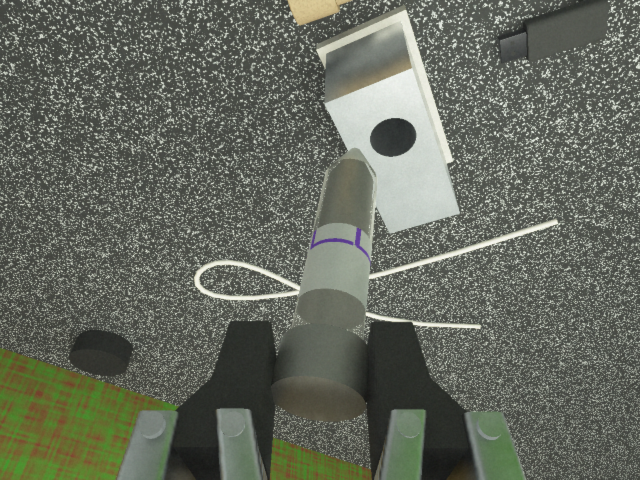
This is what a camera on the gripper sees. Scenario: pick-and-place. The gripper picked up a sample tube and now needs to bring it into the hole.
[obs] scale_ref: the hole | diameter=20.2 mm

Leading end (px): (355, 152)
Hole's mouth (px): (393, 138)
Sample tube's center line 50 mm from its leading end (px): (340, 249)
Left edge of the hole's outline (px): (370, 141)
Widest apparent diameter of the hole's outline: 47 px
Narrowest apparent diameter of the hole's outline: 38 px
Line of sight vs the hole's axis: 35 deg
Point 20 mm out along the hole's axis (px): (397, 166)
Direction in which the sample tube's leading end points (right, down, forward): [0.14, -0.71, 0.69]
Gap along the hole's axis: 28.0 mm
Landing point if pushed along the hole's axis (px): (353, 112)
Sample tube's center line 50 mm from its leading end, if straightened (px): (359, 252)

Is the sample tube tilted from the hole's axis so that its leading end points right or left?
Right

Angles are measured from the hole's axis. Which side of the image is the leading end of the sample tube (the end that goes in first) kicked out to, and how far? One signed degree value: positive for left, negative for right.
-7°

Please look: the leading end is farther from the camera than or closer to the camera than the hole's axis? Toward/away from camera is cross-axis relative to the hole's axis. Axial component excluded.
Closer

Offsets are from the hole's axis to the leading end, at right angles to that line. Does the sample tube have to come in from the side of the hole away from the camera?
No

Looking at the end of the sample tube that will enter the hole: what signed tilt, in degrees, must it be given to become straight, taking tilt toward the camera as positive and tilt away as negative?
2°

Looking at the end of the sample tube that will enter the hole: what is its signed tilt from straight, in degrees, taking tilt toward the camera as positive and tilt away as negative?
-2°
